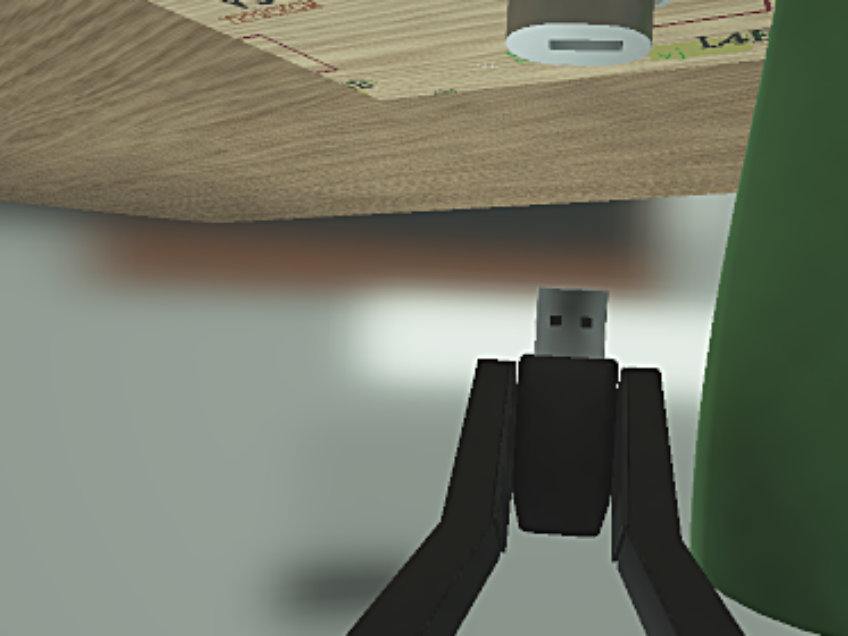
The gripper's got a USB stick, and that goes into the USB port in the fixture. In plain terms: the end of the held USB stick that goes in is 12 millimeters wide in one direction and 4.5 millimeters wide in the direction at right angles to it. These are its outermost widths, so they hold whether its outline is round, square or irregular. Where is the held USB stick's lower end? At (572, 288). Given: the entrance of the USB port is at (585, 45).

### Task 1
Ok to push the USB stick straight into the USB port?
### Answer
Yes. It's lined up and straight, so guide it straight in.
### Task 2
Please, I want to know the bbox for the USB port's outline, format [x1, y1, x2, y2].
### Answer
[548, 39, 623, 51]
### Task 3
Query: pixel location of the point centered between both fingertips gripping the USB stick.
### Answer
(566, 391)
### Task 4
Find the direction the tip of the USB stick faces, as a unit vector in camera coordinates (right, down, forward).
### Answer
[0.05, -1.00, -0.04]
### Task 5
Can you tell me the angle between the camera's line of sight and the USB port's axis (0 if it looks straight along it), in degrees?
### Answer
69.9°
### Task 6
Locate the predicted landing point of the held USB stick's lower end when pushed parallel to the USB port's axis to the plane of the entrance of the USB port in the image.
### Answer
(585, 45)
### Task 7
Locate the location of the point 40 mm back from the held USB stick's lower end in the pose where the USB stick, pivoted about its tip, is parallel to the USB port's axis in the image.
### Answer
(561, 515)
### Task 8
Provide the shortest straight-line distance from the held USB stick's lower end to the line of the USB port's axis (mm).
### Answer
0.0 mm
